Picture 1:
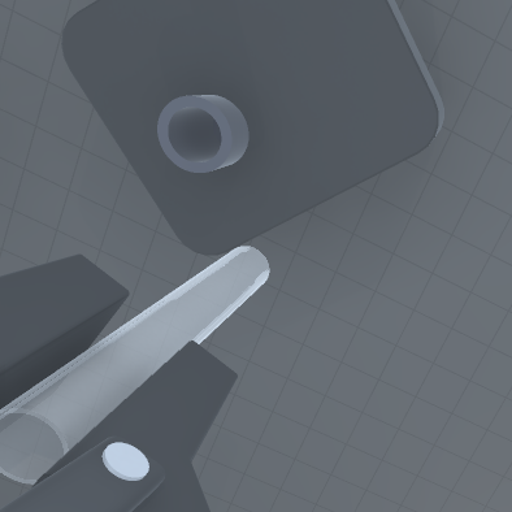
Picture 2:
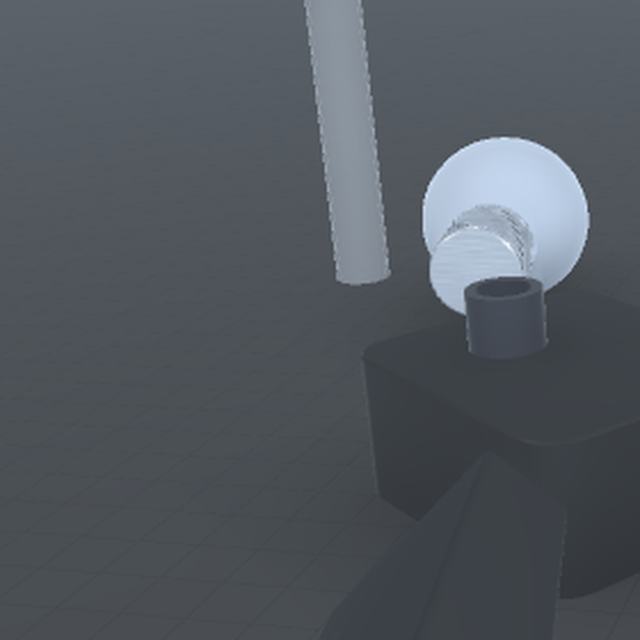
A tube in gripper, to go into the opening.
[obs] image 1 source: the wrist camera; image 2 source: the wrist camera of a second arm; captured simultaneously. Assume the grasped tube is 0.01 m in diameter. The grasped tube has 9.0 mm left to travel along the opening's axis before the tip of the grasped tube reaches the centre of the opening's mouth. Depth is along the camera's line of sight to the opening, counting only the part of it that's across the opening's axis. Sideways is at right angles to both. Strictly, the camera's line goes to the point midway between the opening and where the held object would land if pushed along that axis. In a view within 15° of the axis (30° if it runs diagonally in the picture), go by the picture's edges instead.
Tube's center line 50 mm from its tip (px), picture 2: x=335, y=21
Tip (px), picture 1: x=247, y=267
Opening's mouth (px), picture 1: x=194, y=135
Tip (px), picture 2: x=363, y=276
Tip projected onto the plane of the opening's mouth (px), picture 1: x=258, y=258
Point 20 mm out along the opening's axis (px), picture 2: x=496, y=196
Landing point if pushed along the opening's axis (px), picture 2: x=368, y=319
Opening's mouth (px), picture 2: x=503, y=288
